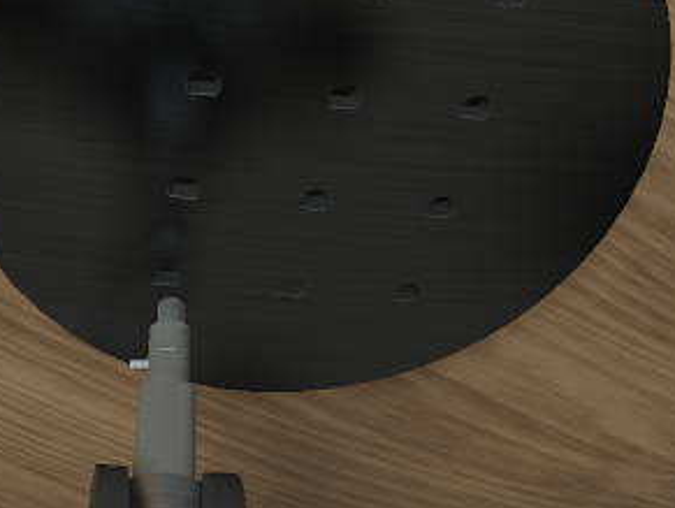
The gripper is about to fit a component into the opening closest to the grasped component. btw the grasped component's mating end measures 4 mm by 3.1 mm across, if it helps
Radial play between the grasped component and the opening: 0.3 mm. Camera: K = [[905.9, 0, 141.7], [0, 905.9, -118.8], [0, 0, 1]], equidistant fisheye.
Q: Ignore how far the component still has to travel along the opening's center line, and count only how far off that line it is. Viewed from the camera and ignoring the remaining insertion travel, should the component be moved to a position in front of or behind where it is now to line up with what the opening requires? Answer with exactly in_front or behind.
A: in_front
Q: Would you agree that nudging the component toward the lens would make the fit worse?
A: No
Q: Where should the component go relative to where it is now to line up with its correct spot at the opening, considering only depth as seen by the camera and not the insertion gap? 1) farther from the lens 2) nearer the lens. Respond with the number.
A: 2
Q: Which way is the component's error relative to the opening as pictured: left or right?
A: Right
